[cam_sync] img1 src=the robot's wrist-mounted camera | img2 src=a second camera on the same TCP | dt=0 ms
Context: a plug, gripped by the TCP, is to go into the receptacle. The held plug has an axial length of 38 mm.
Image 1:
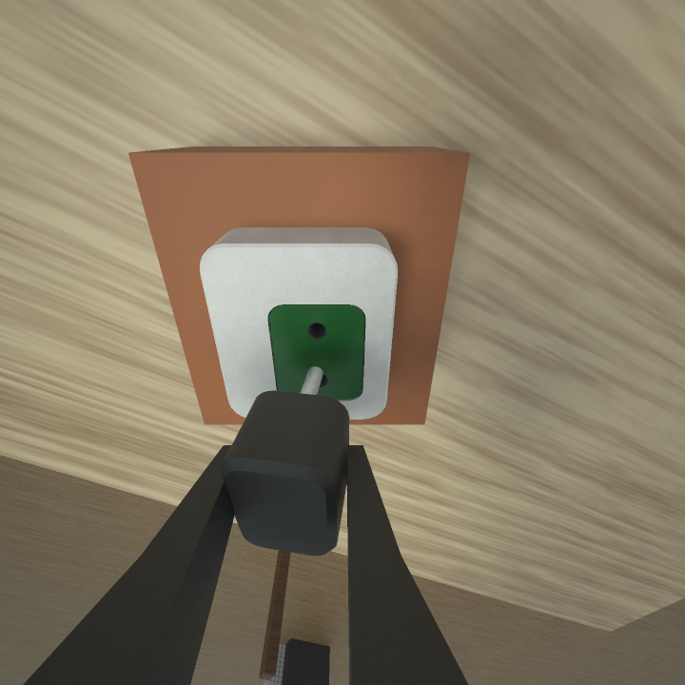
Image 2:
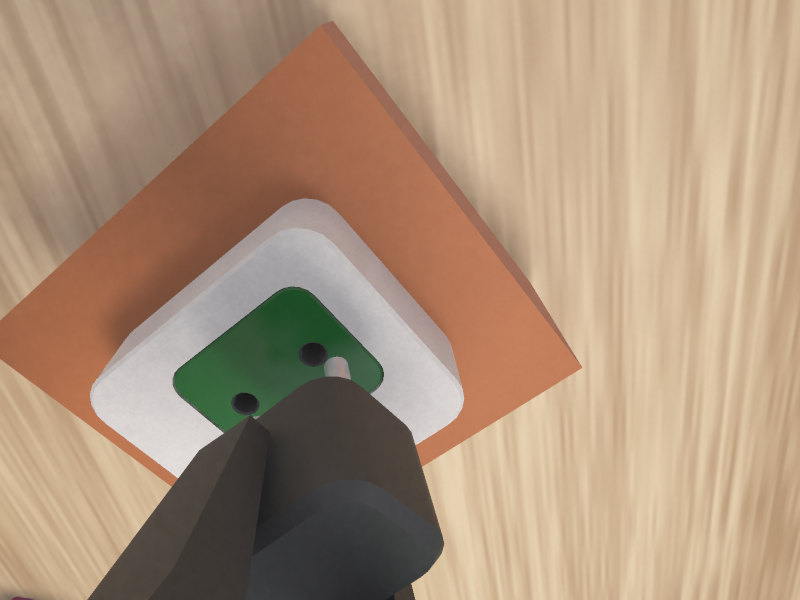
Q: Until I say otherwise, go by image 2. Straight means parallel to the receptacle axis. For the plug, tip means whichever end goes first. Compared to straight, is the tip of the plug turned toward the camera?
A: Yes
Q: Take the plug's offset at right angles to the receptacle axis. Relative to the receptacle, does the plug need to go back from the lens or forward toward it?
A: Back from the lens, 5.5 mm.
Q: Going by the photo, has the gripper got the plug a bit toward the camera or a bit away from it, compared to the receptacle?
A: A bit toward the camera, 5.5 mm.
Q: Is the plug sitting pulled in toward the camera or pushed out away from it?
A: Pulled in toward the camera, 5.5 mm.
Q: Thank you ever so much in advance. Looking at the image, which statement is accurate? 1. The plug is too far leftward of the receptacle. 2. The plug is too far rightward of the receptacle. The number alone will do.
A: 2
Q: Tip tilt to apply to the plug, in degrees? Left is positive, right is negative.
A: -9°
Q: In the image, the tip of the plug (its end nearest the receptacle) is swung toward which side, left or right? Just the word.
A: left
